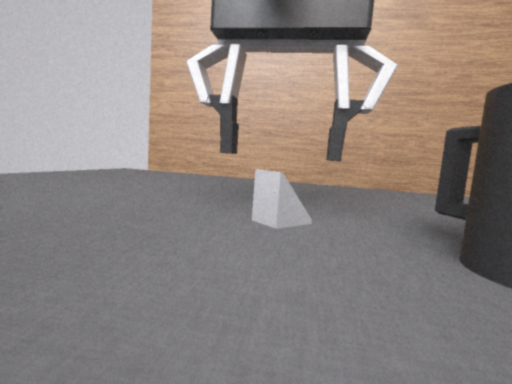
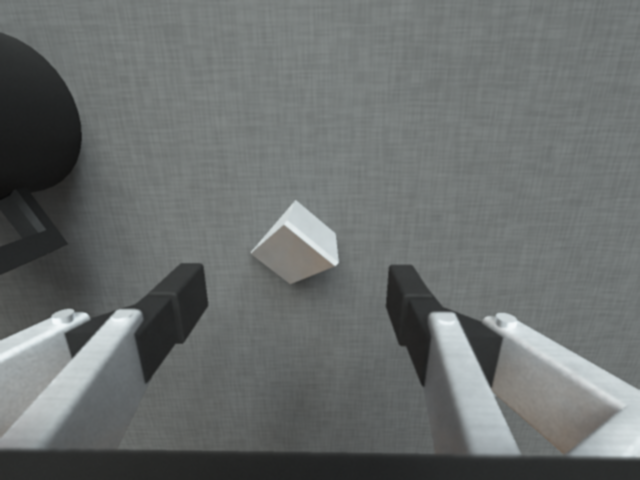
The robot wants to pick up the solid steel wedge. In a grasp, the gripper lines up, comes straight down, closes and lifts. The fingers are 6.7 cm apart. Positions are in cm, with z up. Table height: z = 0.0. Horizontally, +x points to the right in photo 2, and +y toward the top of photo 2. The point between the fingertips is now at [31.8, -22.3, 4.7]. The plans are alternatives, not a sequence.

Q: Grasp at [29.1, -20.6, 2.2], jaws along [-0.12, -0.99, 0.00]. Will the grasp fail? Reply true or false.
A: true

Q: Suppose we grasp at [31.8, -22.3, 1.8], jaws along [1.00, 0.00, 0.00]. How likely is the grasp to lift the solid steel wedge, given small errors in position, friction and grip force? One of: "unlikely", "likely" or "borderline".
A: borderline

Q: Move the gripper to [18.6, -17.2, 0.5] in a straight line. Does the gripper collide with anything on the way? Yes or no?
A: Yes

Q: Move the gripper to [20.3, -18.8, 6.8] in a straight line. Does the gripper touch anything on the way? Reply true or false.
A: true

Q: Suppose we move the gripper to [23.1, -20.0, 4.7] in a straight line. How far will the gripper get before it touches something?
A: About 6.4 cm
